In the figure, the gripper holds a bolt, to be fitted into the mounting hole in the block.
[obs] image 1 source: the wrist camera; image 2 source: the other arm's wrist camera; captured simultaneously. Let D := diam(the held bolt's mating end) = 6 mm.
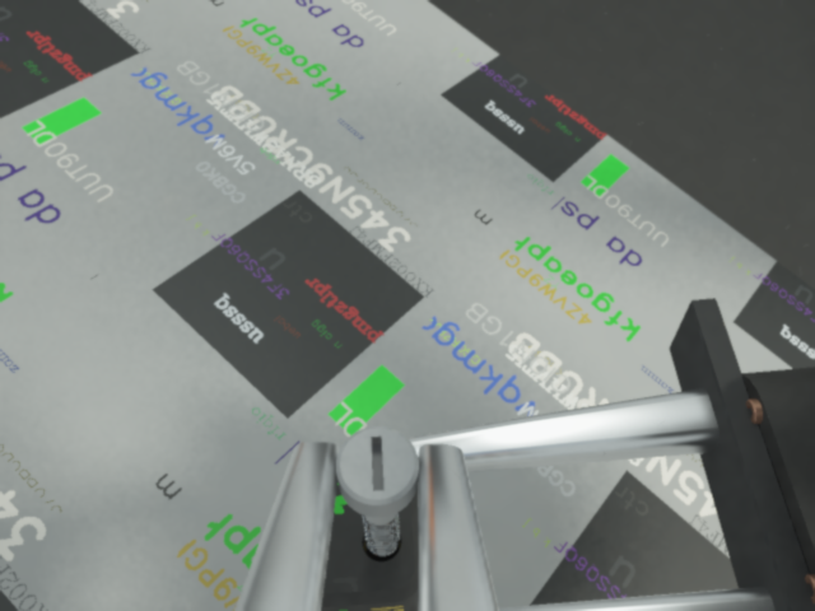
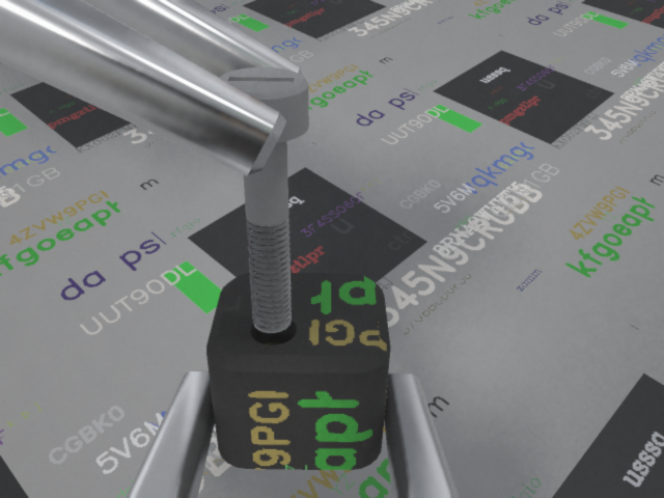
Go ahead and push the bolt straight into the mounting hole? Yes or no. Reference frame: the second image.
Yes. It's lined up and straight, so guide it straight in.
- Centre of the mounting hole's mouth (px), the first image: (381, 541)
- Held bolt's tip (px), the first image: (382, 539)
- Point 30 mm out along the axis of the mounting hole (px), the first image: (377, 484)
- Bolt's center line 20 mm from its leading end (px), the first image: (380, 503)
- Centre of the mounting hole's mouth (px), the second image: (273, 329)
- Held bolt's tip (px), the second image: (272, 321)
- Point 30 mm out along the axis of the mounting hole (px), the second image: (265, 148)
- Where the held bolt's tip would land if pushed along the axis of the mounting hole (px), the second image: (272, 330)
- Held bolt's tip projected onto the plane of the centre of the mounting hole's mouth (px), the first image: (382, 542)
